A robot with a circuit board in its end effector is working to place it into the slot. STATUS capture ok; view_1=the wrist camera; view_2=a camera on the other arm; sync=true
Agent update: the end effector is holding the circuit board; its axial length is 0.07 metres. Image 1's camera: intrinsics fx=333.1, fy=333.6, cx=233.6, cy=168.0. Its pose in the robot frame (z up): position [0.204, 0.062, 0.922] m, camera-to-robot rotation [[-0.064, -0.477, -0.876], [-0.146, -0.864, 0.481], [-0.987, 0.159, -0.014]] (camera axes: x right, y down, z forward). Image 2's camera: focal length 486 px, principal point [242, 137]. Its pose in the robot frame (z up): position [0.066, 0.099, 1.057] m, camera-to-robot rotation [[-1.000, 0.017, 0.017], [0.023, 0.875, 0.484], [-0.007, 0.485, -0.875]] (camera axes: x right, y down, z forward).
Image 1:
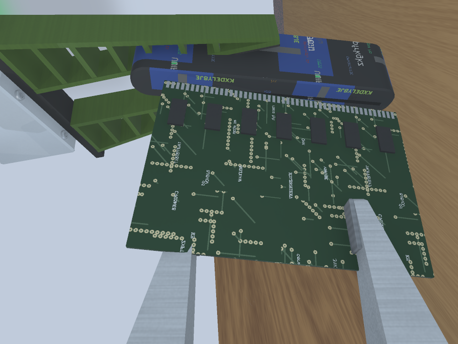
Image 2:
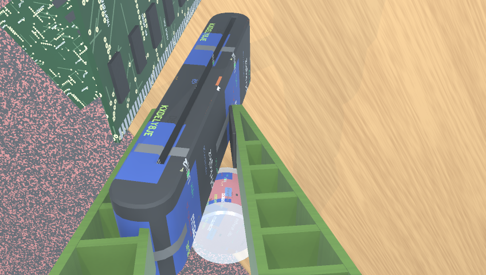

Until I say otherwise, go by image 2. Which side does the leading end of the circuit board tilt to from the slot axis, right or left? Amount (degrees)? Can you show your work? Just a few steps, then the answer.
Leading end at [172, 48]
10 mm back along its center line: [167, 21]
If it were straight, that would be at [168, 21]
The difference has a component of 1.4 px left
At about 3.03 px/mm, that's 1.4 / 3.03 = 0.5 mm
Its rear end leans asin(0.5 / 10) = 3° that way, so its leading end points right
Final answer: right, 3 degrees
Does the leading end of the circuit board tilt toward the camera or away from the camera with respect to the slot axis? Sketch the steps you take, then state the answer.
If it were straight, the circuit board would be seen about 64° from end-on
It's seen about 60° from end-on
Its rear end leans 64 - 60 = 4° toward the camera, so its leading end points away from the camera
Final answer: away
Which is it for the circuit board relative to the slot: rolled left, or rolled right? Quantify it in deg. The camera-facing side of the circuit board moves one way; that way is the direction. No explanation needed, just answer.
0 degrees
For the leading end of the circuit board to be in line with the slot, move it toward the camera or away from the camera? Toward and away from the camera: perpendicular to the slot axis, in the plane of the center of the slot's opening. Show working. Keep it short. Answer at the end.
Image 2: leading end at [172, 48], slot at [205, 73]
Image 1: leading end at [283, 97], slot at [279, 96]
Let g be the gap along the axis, d the offset away from image 2's camera, and s the offset to the right in image 2
s ≈ -10.6 mm
In image 2 it looks 9.3 mm out along the axis: 0.87 g + 0.49 d + 0.02 s = 9.3
In image 1 it looks 1.4 mm across the axis (right is positive): 1.0 d + 0.03 s = 1.4
Solving: g = 10.0 mm, d = 1.7 mm
Final answer: toward
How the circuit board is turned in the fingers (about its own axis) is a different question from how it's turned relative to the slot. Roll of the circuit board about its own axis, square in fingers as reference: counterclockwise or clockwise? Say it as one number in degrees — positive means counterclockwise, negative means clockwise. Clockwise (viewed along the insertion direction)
-9
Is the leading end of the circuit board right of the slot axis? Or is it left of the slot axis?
left
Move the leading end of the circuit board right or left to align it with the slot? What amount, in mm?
right, 10.6 mm
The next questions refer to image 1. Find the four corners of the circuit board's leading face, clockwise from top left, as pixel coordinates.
[171, 80], [390, 111], [388, 113], [171, 83]
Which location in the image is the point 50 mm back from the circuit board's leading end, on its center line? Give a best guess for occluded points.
[284, 205]
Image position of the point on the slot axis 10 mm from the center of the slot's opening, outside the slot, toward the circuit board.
[280, 113]
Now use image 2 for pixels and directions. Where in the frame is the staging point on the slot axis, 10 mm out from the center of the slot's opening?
[203, 47]
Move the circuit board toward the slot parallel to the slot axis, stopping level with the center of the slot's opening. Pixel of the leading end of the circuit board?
[175, 73]
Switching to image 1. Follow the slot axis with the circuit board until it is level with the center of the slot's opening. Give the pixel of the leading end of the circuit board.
[281, 80]
